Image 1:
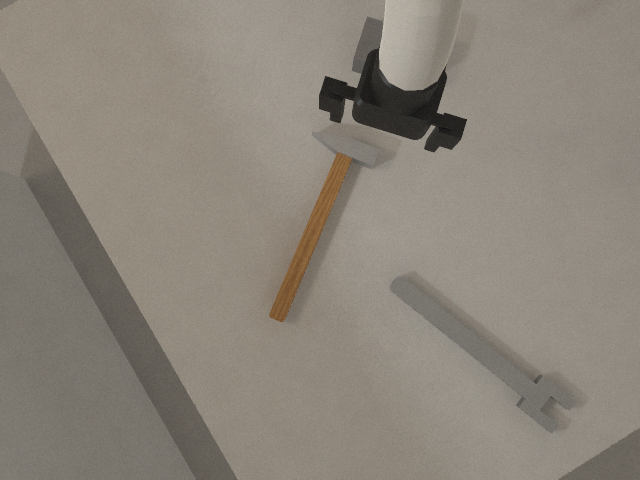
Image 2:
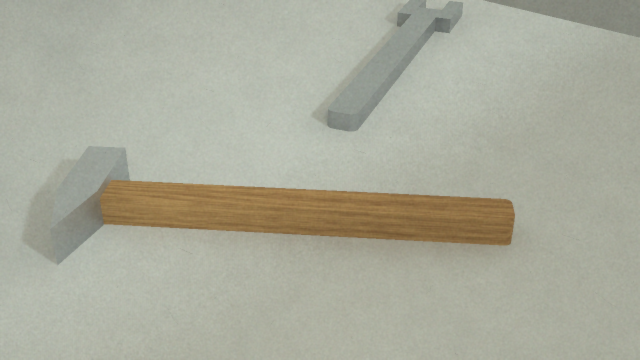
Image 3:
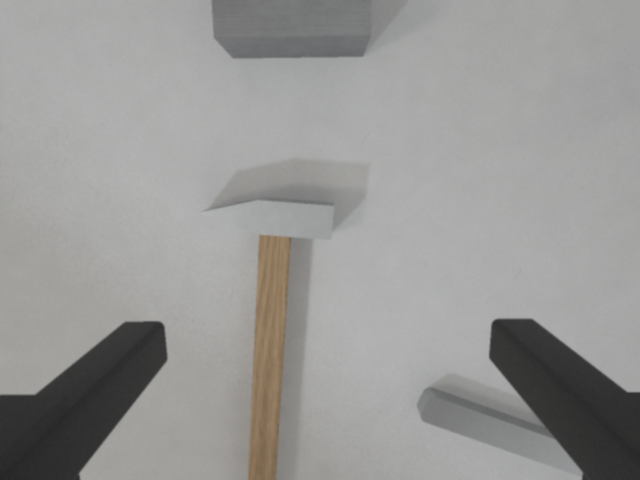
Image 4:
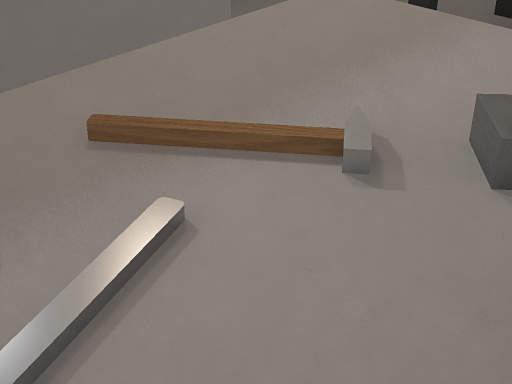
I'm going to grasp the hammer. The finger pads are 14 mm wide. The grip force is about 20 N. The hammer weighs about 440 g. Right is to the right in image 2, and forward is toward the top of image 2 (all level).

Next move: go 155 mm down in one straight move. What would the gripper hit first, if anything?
Nothing
